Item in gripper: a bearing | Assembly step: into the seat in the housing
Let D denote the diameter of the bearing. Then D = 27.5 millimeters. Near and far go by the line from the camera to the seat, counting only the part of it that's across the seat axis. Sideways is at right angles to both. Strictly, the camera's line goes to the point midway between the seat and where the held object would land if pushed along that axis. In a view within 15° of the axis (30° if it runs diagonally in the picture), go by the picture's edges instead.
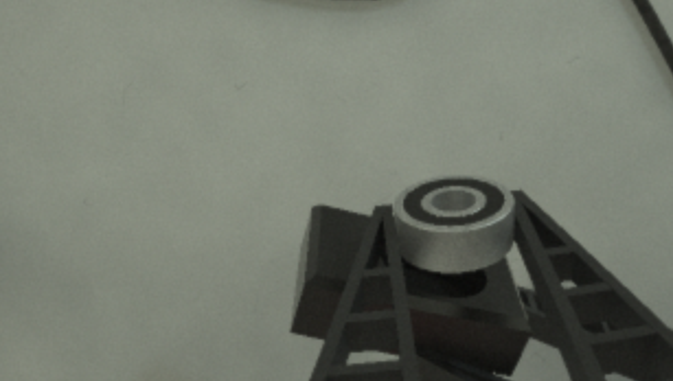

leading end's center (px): (455, 240)
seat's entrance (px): (434, 264)
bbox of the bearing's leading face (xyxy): [397, 212, 513, 272]
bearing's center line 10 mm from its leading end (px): (453, 202)
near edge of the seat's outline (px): (423, 291)
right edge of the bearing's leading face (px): (513, 243)
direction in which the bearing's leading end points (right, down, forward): [0.13, 0.93, 0.34]
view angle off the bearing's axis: 59°
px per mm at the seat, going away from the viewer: 1.9
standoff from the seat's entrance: 11.3 mm
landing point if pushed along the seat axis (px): (440, 280)
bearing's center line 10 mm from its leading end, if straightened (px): (468, 203)
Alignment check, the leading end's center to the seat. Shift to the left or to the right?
left
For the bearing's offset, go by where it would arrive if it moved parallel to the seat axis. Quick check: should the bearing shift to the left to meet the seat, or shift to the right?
It should shift to the left.
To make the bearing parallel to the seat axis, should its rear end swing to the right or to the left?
right
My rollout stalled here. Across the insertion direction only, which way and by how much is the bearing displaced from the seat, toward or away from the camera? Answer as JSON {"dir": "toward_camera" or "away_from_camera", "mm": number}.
{"dir": "toward_camera", "mm": 6.3}
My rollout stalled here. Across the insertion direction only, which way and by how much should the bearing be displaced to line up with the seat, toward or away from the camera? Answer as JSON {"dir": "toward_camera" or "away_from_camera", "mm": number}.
{"dir": "away_from_camera", "mm": 6.3}
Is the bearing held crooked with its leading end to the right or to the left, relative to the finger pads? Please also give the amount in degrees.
0°
